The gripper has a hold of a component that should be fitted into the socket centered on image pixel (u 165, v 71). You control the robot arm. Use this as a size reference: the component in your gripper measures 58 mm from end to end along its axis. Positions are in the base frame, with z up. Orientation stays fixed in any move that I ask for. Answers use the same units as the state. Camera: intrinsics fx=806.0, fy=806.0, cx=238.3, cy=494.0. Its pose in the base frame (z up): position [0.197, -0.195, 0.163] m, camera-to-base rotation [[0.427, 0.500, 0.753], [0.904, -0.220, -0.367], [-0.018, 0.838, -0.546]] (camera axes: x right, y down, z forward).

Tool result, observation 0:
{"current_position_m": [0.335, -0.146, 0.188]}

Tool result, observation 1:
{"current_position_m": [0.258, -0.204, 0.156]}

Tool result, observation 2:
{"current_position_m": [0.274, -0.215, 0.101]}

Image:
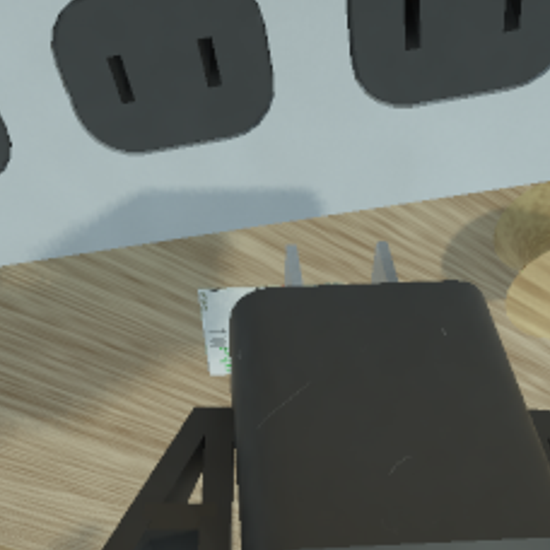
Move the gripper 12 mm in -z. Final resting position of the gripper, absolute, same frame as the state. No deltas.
[0.274, -0.215, 0.089]

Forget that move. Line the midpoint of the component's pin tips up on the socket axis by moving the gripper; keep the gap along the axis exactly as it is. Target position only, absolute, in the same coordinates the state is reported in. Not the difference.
[0.249, -0.230, 0.101]
